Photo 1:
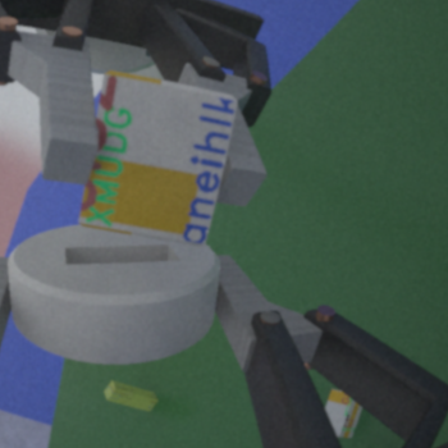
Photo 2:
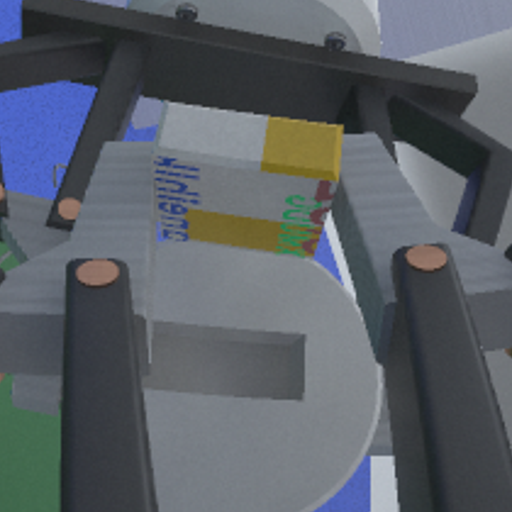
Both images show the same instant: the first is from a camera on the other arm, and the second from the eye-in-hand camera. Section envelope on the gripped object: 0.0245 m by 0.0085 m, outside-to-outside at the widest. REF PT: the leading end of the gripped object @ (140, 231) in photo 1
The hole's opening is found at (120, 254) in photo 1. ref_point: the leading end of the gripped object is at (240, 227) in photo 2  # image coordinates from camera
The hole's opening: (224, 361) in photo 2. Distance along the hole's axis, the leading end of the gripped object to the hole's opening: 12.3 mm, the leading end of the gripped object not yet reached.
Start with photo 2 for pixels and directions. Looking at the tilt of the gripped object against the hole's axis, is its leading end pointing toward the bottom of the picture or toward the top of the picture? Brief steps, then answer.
Leading end at (240, 227)
20 mm back along its center line: (245, 170)
If it were straight, that would be at (269, 178)
The difference has a component of 7.7 px toward the top of the picture
At about 6.46 px/mm, that's 7.7 / 6.46 = 1.2 mm
Its back end leans asin(1.2 / 20) = 3° that way, so its leading end points toward the bottom of the picture
So: down
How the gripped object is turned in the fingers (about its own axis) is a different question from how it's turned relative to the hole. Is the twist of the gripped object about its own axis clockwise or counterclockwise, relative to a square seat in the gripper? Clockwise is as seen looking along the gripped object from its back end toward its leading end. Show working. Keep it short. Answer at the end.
Across its leading end, its midline runs from (171, 216) to (309, 237)
Square in the fingers, that would run from (170, 229) to (309, 224)
So it's rolled about 12° clockwise
So: clockwise
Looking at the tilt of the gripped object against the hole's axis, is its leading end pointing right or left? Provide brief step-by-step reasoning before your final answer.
Leading end at (240, 227)
20 mm back along its center line: (245, 170)
If it were straight, that would be at (269, 178)
The difference has a component of 23.2 px left
At about 6.96 px/mm, that's 23.2 / 6.96 = 3.3 mm
Its back end leans asin(3.3 / 20) = 9° that way, so its leading end points right
So: right
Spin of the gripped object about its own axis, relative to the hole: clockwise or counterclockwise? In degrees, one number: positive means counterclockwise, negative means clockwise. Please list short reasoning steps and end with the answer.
Across its leading end, its midline runs from (171, 216) to (309, 237)
Matched to the hole, that would run from (170, 223) to (309, 230)
So it's rolled about 6° clockwise
So: -6
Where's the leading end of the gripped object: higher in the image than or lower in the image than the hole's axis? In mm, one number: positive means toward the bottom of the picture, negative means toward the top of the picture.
-20.1
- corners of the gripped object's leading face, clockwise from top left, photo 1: (84, 216), (191, 234), (198, 246), (82, 226)
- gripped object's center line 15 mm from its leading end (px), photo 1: (156, 156)
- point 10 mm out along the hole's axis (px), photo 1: (121, 216)
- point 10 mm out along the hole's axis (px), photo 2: (236, 350)
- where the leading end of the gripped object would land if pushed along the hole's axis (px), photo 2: (225, 251)
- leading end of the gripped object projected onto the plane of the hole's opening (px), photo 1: (138, 287)
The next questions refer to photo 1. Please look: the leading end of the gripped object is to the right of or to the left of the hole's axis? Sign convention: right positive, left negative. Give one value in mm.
4.2
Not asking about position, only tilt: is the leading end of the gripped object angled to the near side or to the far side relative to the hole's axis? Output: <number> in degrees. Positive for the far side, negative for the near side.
1
